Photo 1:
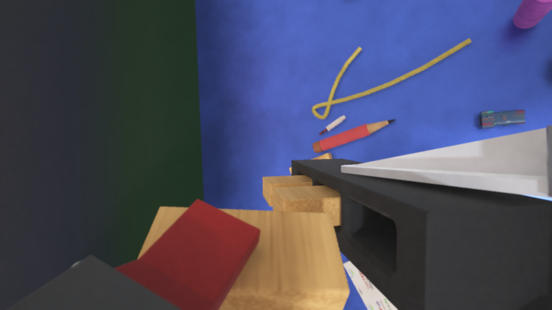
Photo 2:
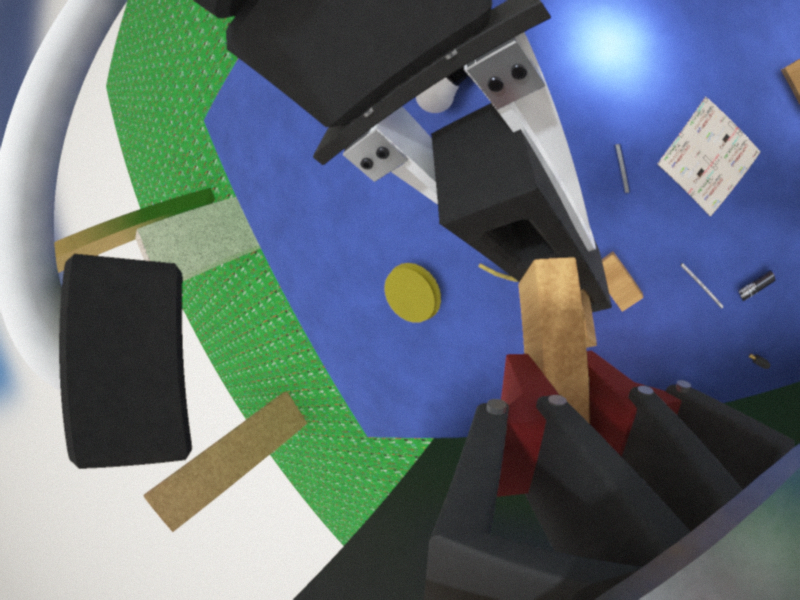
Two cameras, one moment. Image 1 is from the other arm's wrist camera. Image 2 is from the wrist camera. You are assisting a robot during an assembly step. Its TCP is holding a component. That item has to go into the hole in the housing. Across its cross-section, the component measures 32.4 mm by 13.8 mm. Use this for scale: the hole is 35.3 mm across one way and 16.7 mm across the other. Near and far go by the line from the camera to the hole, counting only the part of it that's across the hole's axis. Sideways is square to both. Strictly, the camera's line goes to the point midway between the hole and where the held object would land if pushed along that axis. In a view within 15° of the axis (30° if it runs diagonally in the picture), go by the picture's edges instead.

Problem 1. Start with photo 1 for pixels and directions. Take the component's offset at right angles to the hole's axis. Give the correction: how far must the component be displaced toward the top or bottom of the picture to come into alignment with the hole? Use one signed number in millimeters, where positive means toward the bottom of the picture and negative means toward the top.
-8.7 mm
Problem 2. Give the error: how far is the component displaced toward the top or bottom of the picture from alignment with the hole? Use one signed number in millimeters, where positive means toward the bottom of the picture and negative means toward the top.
+8.7 mm
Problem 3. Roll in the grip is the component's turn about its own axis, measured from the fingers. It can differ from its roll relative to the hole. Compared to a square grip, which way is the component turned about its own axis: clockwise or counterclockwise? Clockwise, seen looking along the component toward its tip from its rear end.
counterclockwise
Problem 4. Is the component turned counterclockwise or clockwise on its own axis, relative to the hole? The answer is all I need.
clockwise
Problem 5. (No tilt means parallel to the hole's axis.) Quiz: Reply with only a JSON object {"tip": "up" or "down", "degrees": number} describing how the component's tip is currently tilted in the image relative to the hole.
{"tip": "down", "degrees": 6}
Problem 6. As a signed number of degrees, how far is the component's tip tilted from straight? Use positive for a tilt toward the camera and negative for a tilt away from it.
+4°
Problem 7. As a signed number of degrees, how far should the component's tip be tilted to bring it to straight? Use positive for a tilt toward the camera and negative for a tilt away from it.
-4°
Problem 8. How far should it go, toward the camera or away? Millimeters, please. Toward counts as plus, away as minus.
-1.0 mm
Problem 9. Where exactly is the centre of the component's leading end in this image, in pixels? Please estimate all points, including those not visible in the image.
(334, 258)
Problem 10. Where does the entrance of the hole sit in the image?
(365, 230)
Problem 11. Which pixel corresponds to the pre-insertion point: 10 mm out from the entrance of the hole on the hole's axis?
(340, 233)
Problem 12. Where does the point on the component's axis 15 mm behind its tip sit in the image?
(292, 257)
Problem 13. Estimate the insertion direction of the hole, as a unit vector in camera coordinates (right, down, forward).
[0.98, -0.03, 0.17]
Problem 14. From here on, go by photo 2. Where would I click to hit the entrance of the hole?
(523, 247)
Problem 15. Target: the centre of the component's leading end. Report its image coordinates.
(544, 272)
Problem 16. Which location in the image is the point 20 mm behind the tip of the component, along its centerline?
(550, 330)
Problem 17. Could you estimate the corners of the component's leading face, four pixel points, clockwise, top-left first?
(534, 259), (576, 257), (551, 282), (517, 284)
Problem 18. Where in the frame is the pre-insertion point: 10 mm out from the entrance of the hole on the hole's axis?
(527, 271)
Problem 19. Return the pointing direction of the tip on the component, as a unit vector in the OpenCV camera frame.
[-0.03, -0.98, 0.20]
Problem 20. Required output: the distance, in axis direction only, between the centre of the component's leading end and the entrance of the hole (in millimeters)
13.9
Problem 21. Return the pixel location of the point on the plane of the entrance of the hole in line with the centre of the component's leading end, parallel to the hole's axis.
(537, 237)
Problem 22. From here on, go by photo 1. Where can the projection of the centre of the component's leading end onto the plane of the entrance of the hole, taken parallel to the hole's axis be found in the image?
(371, 255)
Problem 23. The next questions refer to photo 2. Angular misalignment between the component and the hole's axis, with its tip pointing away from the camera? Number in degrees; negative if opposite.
-7
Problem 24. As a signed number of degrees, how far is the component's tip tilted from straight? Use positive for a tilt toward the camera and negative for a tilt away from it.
+7°
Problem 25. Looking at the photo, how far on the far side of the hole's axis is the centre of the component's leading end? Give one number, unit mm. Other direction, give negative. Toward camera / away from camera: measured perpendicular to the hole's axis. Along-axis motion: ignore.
-6.3
